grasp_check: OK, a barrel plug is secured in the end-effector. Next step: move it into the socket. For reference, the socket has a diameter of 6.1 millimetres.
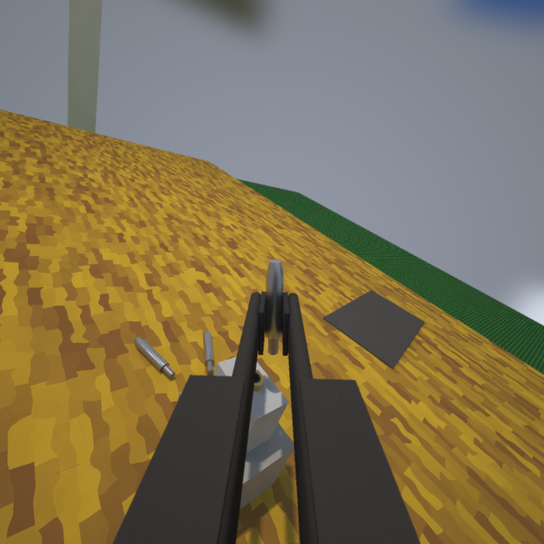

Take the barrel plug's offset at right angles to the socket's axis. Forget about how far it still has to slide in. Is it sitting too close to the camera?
No
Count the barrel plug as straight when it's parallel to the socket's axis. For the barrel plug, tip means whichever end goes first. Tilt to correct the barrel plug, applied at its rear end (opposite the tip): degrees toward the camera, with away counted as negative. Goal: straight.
3.8°
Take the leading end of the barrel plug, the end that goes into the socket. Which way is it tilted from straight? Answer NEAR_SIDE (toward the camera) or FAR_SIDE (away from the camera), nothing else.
NEAR_SIDE
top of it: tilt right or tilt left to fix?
right
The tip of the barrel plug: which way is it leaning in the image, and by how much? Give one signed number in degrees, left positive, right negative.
-18.9°
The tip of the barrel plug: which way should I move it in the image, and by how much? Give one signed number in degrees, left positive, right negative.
18.9°
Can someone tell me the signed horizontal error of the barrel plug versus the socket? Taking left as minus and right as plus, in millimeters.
+4 mm
